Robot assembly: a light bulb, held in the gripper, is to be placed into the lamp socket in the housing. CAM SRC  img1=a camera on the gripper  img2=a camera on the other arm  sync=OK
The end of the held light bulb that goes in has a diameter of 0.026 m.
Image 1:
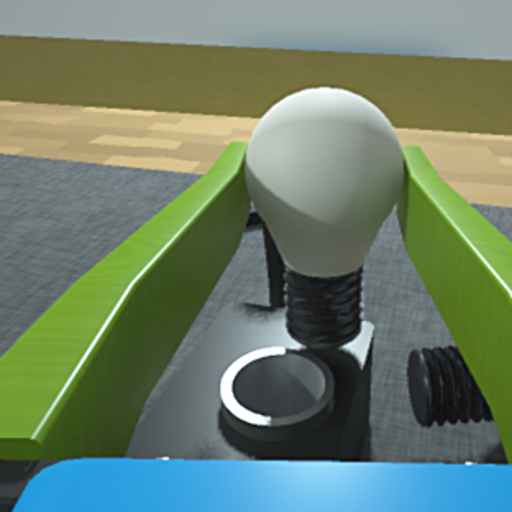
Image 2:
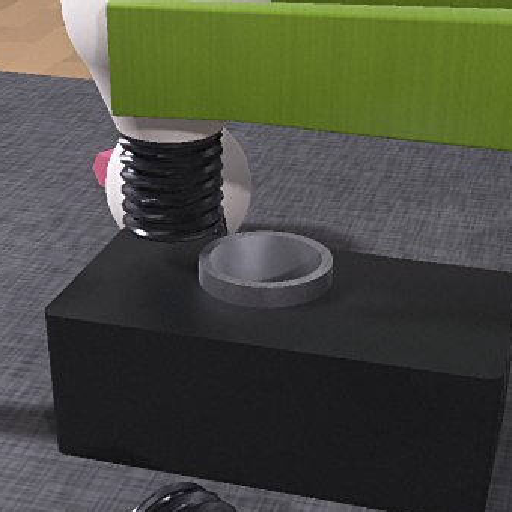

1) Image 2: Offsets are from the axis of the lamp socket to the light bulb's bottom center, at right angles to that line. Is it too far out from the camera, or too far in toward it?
Too far out from the camera, 14.9 mm.
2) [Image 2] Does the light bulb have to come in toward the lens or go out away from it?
in
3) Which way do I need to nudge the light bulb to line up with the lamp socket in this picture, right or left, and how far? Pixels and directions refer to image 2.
Right, 22.9 mm
